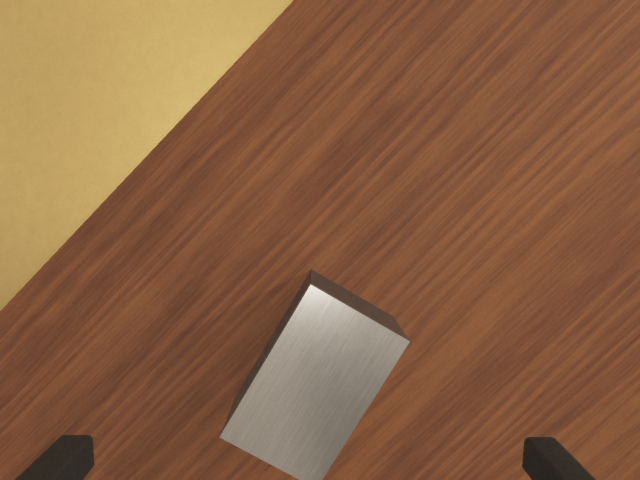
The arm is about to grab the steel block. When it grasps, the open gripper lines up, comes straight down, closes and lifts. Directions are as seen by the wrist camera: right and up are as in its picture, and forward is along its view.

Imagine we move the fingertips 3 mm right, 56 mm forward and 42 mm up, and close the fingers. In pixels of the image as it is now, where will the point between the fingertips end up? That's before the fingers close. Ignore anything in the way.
(320, 268)

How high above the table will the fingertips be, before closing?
14 mm

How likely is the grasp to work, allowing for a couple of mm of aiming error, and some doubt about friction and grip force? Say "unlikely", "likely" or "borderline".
unlikely

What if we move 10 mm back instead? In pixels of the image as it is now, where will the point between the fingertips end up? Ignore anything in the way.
(309, 476)

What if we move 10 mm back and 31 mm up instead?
(309, 336)

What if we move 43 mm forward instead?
(313, 385)

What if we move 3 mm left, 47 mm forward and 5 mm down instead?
(305, 395)

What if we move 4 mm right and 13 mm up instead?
(325, 398)

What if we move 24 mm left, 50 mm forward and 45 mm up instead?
(250, 262)

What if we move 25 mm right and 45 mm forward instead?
(380, 384)

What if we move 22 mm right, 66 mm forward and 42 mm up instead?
(366, 266)
